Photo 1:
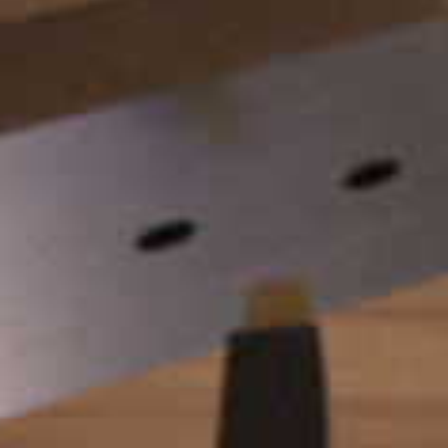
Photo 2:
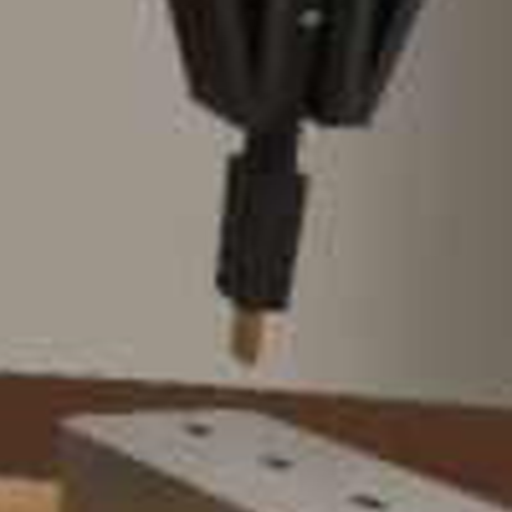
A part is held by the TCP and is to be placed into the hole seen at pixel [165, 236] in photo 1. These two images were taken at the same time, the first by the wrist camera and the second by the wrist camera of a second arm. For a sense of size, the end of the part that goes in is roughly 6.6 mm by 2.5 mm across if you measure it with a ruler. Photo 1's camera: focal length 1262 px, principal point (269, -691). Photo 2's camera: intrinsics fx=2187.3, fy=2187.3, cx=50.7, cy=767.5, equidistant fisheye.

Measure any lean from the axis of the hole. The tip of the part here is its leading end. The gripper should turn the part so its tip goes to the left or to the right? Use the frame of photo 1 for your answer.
So the tip goes to the left.

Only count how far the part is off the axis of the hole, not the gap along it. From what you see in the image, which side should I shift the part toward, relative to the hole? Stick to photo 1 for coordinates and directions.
The left

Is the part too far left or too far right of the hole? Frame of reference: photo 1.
right

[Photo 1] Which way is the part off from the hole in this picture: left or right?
right
